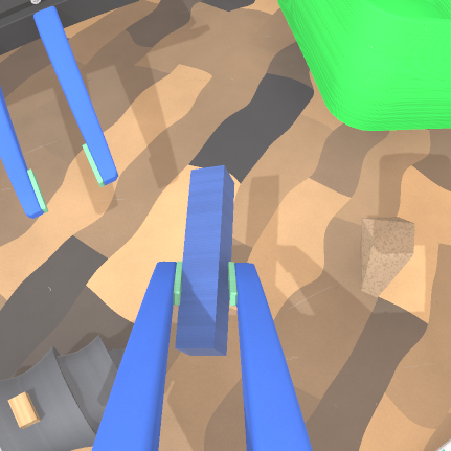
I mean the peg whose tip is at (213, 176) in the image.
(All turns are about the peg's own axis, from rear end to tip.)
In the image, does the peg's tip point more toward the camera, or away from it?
Away
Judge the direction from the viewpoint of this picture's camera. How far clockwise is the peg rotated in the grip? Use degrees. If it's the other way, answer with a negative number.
-20
